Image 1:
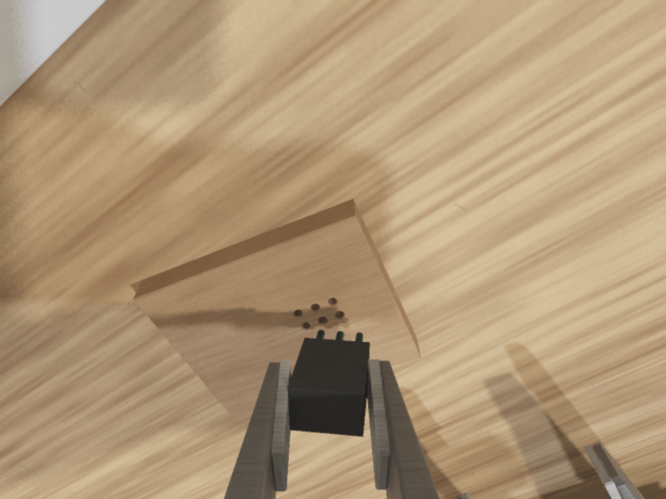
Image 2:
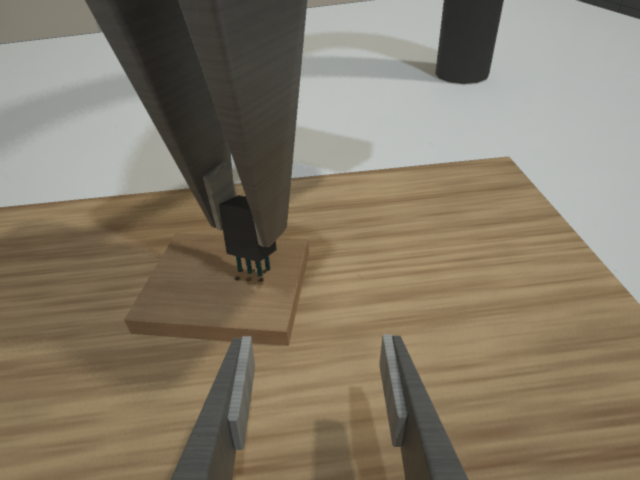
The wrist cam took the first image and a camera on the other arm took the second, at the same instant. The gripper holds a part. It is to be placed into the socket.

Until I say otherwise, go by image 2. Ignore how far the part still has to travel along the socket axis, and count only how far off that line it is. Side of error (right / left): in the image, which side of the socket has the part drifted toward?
Right
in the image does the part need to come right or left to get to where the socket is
left
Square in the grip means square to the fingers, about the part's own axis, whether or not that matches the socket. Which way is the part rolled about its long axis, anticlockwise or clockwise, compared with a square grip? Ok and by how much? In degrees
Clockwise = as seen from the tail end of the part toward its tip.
clockwise, 1°
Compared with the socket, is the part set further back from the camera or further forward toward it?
Further forward
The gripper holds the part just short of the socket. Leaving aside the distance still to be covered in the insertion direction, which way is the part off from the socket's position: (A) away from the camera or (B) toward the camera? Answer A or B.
B
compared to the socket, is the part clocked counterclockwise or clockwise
clockwise
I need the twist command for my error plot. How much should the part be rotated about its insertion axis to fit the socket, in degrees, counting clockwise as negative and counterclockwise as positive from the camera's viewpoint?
23°
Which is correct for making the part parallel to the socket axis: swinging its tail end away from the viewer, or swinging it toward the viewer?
toward
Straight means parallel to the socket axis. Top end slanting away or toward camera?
away
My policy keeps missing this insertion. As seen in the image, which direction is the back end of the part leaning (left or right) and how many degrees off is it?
Right, 4 degrees
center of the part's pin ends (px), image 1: (340, 342)
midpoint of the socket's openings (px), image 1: (319, 314)
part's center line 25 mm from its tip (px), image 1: (327, 402)
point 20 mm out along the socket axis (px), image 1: (318, 369)
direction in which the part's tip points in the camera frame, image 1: [0.12, -0.35, 0.93]
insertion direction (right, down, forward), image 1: [-0.02, -0.55, 0.83]
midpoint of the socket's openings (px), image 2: (250, 274)
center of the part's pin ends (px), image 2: (254, 269)
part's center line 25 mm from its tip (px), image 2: (246, 211)
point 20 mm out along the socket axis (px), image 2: (242, 238)
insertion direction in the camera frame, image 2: [0.05, 0.76, 0.65]
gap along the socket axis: 0.0079 m
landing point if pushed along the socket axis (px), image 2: (257, 283)
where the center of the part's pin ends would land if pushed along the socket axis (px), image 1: (339, 322)
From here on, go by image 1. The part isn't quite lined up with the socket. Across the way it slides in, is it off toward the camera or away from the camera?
away
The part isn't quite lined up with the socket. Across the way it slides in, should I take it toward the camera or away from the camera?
toward
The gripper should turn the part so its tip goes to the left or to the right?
So the tip goes to the left.
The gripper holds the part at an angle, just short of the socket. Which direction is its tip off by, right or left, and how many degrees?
Right, 8 degrees
